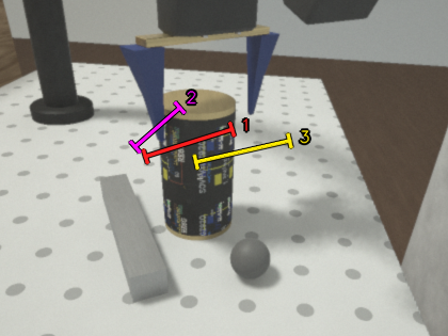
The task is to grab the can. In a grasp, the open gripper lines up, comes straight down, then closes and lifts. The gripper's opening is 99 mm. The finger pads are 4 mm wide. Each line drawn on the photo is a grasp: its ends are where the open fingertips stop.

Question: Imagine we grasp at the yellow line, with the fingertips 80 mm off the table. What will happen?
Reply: A finger hits the can on the way in.
